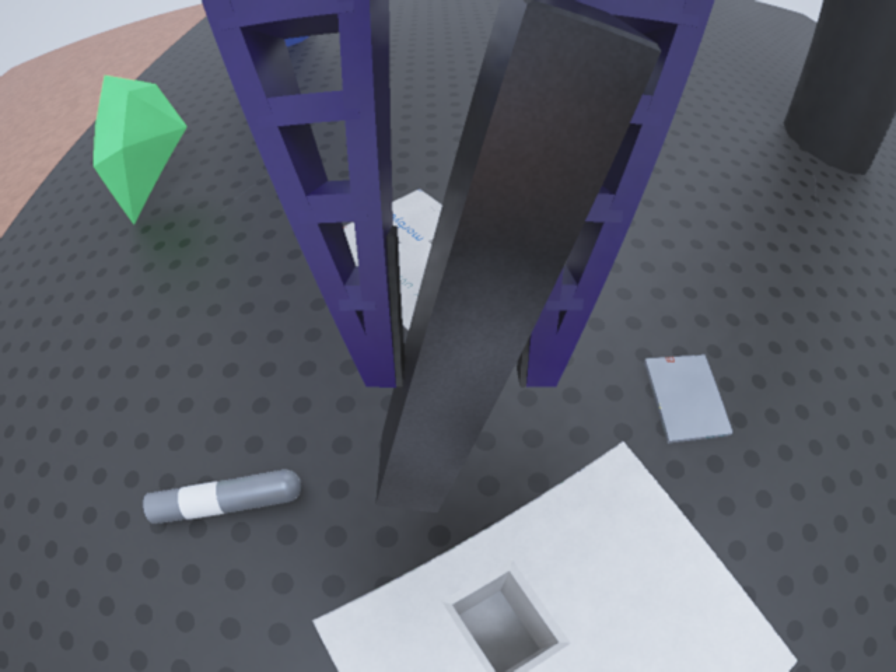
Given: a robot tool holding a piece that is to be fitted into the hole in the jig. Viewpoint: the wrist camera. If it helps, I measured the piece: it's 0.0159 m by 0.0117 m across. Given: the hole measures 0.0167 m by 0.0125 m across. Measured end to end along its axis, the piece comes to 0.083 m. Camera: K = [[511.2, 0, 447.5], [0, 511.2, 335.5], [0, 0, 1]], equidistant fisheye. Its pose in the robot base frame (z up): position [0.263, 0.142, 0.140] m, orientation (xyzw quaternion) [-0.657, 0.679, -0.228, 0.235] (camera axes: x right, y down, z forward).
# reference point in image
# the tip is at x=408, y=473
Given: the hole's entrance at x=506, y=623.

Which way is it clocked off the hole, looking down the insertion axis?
Clockwise
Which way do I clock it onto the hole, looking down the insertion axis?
Counterclockwise
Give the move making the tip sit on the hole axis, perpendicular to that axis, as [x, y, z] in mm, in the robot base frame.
[-29.6, -17.2, 0.0]
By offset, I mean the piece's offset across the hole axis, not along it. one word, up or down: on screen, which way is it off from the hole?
up
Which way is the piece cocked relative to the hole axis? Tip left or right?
Left
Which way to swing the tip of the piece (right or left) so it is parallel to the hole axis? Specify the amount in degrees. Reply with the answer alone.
Right, 14.6°
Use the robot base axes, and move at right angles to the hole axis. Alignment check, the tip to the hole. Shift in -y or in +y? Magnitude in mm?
-y, 17.2 mm
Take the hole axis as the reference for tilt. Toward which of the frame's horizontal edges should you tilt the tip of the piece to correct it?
Toward the top edge
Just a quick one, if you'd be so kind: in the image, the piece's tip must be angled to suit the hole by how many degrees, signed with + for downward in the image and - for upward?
-6.1°
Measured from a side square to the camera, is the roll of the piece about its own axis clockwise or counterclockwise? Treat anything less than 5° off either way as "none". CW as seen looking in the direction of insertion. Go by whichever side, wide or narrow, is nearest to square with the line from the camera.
Counterclockwise
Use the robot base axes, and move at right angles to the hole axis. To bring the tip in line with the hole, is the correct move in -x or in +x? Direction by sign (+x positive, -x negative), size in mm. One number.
-29.6
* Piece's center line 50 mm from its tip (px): x=480, y=275
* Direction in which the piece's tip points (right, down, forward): [-0.23, 0.68, 0.69]
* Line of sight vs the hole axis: 7.7°
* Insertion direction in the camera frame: [0.02, 0.62, 0.79]
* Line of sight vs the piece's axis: 30.1°
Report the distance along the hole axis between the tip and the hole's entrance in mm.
Can't tell exactly from nearly end-on: probably 0 to 9 mm. A look from the side would help.
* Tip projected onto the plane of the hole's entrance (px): x=409, y=477
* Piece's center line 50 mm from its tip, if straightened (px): x=371, y=298
